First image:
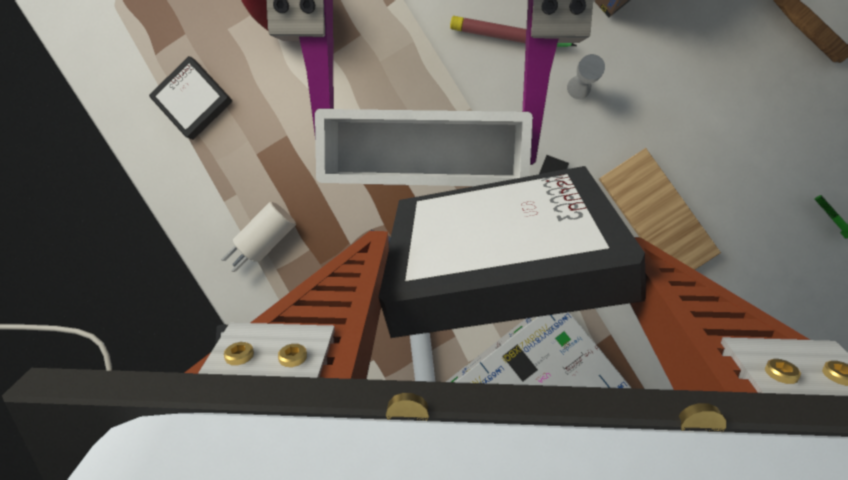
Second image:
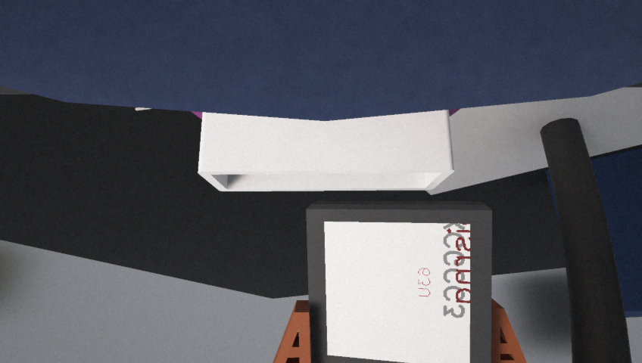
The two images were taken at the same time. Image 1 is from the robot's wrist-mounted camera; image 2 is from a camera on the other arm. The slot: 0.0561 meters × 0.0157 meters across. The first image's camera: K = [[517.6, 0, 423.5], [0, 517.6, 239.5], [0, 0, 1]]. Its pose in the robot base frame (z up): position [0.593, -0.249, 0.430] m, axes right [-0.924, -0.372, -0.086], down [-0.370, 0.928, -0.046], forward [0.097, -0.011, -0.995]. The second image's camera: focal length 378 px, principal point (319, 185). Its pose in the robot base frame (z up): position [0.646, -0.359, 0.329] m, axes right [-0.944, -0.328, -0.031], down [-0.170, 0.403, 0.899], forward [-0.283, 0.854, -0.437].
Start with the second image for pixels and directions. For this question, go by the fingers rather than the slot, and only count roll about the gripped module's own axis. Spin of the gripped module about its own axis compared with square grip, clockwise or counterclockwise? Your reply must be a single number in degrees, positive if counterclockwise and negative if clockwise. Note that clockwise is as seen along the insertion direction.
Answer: 12
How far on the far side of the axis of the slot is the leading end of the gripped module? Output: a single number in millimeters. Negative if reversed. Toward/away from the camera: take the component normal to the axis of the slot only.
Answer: 15.8
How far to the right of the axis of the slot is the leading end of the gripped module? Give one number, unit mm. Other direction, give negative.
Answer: 18.9
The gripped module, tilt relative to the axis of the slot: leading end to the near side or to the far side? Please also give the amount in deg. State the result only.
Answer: near side, 18°
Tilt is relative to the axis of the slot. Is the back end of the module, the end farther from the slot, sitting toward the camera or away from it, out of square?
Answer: Away from it
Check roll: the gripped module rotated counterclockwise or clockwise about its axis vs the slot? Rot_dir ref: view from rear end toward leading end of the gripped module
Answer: counterclockwise
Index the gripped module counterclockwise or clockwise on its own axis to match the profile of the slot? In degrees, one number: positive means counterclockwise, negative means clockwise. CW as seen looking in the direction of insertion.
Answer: -12
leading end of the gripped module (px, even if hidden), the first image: (492, 199)
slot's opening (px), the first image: (421, 148)
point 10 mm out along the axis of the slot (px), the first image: (419, 147)
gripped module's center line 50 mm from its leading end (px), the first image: (510, 299)
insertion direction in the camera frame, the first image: [0.06, -0.16, 0.98]
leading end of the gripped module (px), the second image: (394, 202)
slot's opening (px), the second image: (325, 181)
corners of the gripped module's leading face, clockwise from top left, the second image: (311, 204), (317, 200), (480, 201), (486, 204)
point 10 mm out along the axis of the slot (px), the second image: (325, 219)
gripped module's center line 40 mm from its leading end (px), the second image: (396, 333)
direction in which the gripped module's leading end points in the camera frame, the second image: [-0.02, -1.00, -0.07]
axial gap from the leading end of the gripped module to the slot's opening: 3.0 mm
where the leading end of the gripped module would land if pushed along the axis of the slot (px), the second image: (394, 192)
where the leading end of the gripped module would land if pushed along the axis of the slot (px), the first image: (491, 198)
